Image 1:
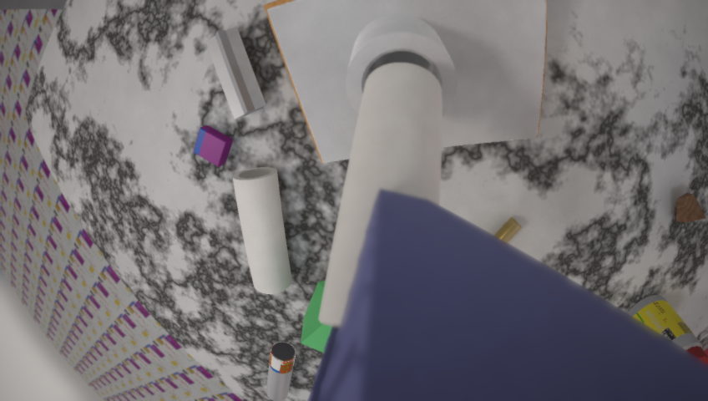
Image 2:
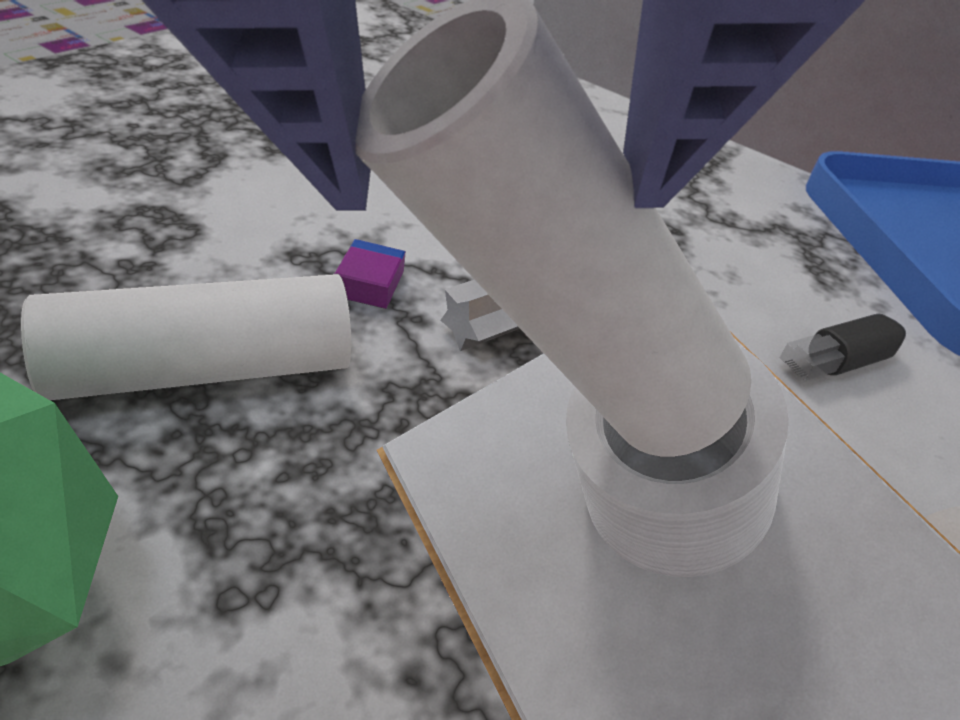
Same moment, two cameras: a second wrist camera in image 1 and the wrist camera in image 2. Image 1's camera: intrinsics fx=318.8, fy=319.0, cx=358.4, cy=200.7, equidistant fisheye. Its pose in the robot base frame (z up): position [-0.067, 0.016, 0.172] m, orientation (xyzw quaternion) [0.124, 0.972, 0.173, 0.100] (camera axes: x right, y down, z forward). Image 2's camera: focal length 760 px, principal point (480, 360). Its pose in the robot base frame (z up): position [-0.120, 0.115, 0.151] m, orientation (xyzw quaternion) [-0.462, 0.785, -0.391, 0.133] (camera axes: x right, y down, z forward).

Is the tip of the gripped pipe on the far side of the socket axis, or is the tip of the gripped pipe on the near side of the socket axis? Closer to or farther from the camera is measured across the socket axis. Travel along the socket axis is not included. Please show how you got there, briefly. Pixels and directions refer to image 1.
Image 1: tip at (403, 92), socket at (401, 86)
Image 2: tip at (678, 390), socket at (672, 414)
Let g be the gap along the axis, d the offset away from image 1's camera, and s the offset to the right in image 1
s ≈ 0.2 mm
In image 1 it looks 2.0 mm out along the axis: 0.43 g + 0.9 d = 2.0
In image 2 it looks 4.2 mm out along the axis: 0.53 g - 0.42 d - 0.74 s = 4.2
Solving: g = 7.2 mm, d = -1.2 mm
So: near side
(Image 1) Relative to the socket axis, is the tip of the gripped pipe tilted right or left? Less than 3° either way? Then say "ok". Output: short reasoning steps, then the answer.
Tip at (403, 92)
30 mm back along its center line: (395, 165)
If it were straight, that would be at (408, 142)
The difference has a component of 15.9 px left
At about 3.62 px/mm, that's 15.9 / 3.62 = 4.4 mm
Its rear end leans asin(4.4 / 30) = 8° that way, so its tip points right
So: right
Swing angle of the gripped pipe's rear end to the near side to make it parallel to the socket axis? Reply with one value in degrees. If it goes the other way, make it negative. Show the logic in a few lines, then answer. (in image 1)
Tip at (403, 92)
30 mm back along its center line: (395, 165)
If it were straight, that would be at (408, 142)
The difference has a component of 25.7 px to the far side
At about 2.87 px/mm, that's 25.7 / 2.87 = 9.0 mm
Its rear end leans asin(9.0 / 30) = 17° that way, so its tip points to the near side
So: 17
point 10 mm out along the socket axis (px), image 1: (403, 98)
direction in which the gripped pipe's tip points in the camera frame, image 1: [0.15, -0.89, 0.42]
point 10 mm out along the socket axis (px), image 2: (670, 384)
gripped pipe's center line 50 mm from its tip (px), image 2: (544, 215)
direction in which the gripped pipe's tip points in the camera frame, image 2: [0.54, 0.51, 0.66]
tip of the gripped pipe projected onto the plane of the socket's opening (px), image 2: (679, 412)
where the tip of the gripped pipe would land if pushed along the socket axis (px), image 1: (402, 83)
